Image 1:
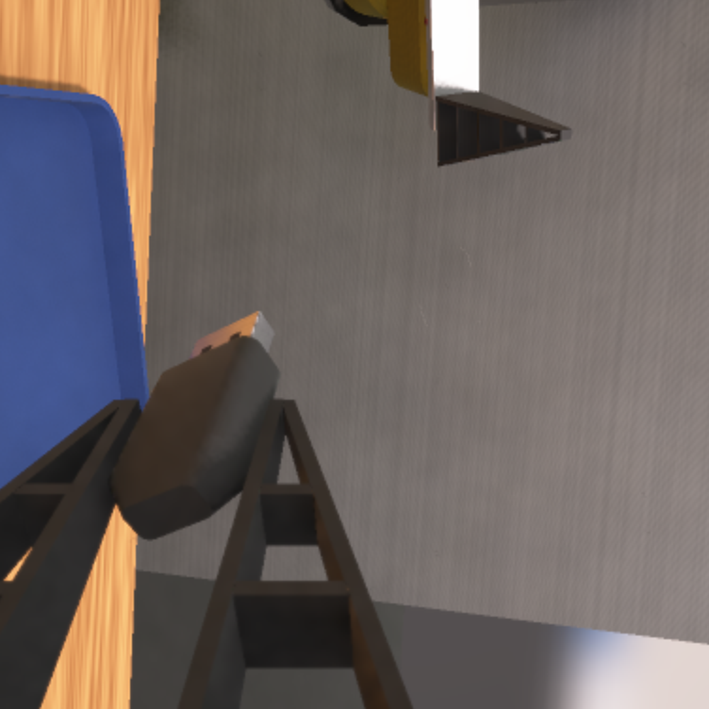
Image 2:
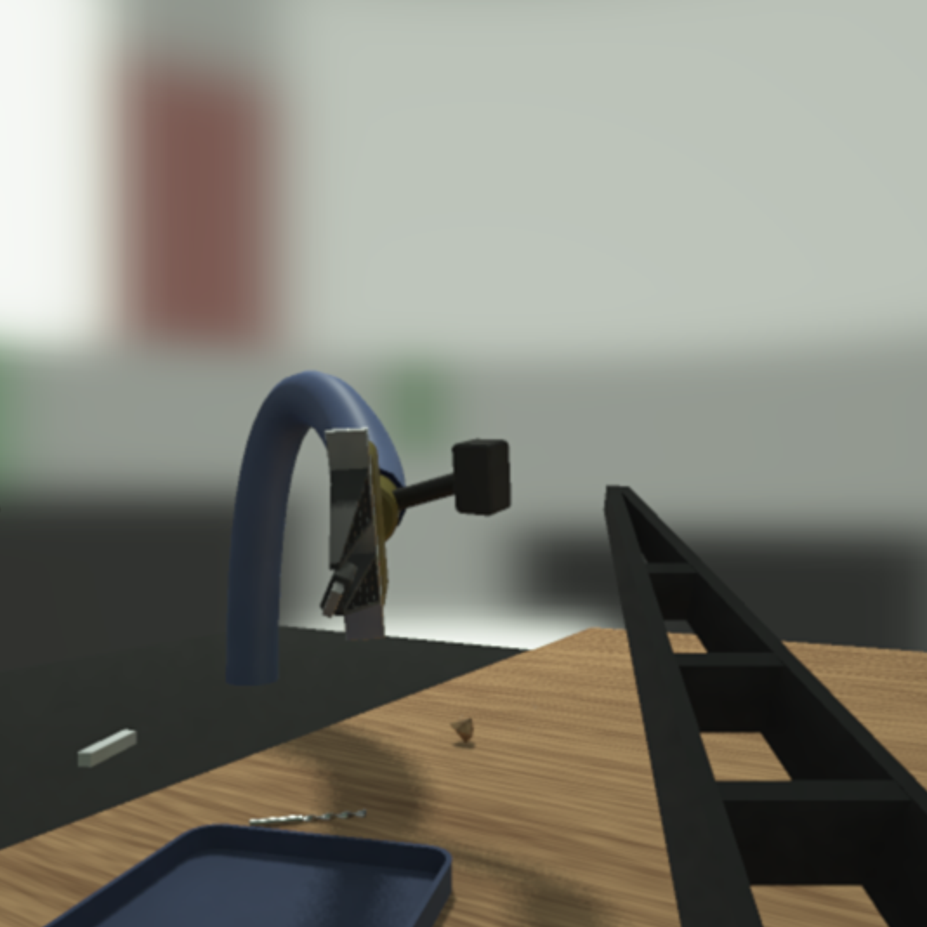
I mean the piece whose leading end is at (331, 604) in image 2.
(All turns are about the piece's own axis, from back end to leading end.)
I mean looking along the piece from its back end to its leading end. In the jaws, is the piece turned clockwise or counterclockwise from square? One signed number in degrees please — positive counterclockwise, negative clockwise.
27
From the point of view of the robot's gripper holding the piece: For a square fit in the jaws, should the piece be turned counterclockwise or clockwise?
clockwise
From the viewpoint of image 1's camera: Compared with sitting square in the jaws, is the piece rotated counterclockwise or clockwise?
counterclockwise
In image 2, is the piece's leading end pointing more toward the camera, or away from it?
toward
